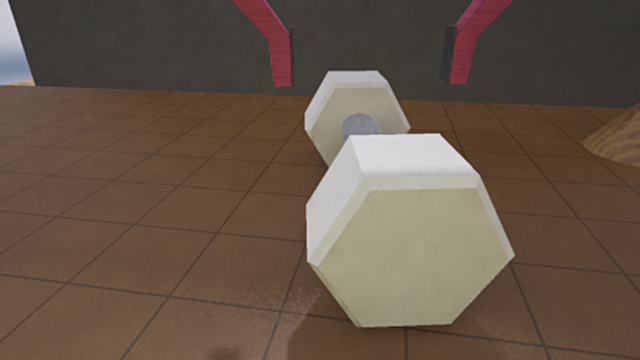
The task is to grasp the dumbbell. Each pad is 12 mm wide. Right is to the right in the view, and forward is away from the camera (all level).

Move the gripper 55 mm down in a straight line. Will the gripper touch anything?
No.
